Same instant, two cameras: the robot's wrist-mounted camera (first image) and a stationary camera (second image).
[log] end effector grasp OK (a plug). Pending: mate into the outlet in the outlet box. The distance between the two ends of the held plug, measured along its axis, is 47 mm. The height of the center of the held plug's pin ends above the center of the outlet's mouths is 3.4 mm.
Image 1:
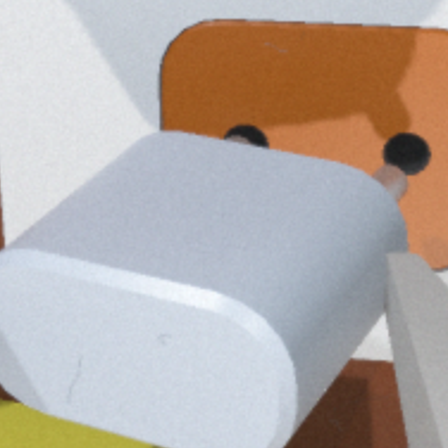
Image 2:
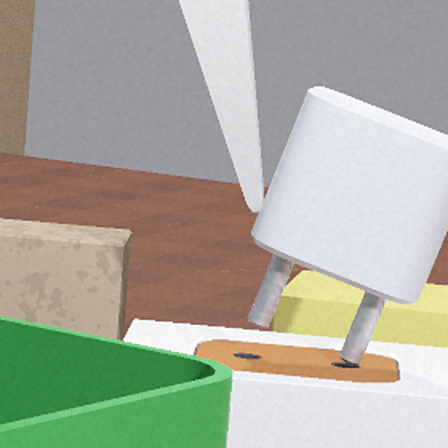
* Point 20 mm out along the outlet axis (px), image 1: [308, 227]
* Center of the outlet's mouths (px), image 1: [325, 150]
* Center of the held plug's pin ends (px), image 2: [302, 343]
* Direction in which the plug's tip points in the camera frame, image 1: [0.45, -0.44, 0.78]
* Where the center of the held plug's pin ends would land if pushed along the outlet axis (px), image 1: [317, 153]
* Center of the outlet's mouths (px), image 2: [296, 360]
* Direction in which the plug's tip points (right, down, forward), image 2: [-0.36, 0.92, 0.13]
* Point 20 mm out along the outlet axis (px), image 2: [305, 258]
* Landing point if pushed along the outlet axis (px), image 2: [301, 360]
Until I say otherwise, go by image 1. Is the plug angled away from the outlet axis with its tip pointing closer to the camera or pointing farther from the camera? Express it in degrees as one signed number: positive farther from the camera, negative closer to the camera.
-3
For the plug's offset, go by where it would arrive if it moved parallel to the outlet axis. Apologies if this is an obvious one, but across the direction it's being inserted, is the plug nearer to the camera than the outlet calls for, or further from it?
further
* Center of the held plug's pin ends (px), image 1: [314, 165]
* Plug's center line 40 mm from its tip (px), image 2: [380, 152]
